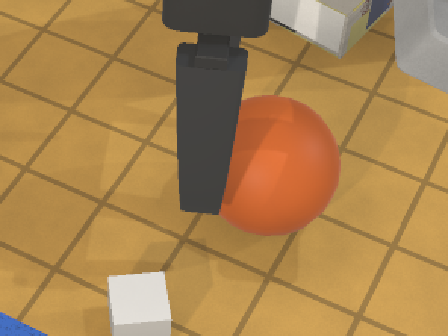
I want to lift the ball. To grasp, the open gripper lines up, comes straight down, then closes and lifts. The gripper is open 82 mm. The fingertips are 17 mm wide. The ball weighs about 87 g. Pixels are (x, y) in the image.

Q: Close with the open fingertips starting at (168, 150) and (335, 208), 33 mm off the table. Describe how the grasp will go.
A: It's held firmly, and lifts cleanly.
